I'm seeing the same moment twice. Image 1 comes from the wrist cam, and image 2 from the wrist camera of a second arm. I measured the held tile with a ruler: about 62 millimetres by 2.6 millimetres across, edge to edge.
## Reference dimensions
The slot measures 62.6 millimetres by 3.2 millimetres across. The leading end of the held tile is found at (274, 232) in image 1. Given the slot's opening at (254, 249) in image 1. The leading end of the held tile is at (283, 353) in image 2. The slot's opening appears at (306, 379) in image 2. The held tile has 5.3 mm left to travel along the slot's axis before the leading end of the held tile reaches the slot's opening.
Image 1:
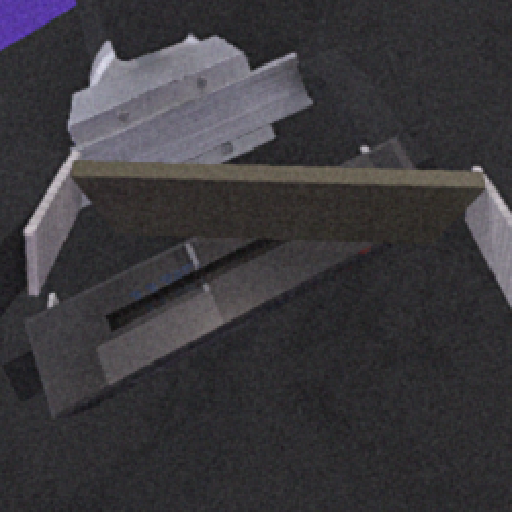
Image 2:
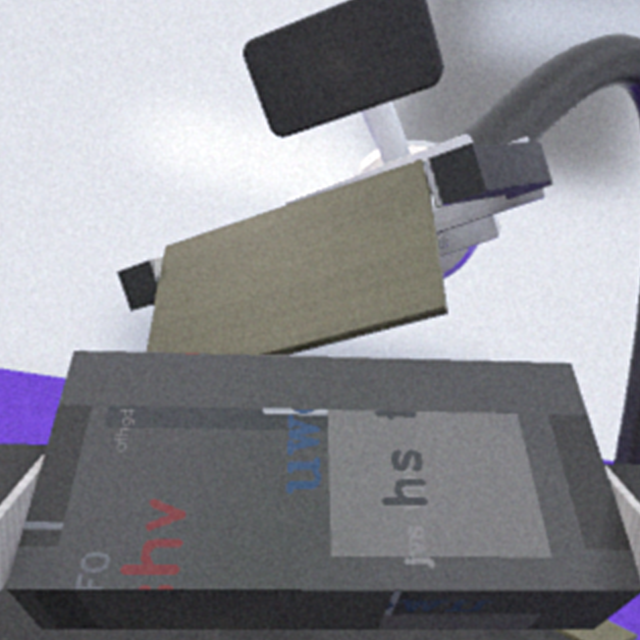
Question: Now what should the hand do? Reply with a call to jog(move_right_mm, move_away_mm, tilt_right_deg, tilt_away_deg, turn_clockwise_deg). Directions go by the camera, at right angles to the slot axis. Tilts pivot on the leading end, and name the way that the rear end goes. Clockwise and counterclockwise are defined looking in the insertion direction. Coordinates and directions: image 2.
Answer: jog(4.4, 0.7, 0, 4, -28)
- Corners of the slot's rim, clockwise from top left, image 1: (105, 315), (382, 175), (390, 189), (111, 332)
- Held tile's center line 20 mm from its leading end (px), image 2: (285, 270)
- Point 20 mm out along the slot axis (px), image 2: (306, 296)
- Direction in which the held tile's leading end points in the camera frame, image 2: [0.01, 0.80, -0.60]
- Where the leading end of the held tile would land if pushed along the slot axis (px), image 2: (282, 376)
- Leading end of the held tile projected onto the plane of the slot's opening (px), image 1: (272, 237)

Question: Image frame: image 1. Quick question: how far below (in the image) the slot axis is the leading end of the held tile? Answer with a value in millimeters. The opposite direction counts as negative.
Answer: -2.4

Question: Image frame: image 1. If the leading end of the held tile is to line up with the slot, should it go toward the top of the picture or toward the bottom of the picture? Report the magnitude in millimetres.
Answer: 2.4 mm down

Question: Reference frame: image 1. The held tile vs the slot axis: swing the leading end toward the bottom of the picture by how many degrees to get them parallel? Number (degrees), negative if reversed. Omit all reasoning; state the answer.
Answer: -3

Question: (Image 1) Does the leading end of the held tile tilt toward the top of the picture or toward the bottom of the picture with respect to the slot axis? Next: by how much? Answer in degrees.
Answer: 3° down
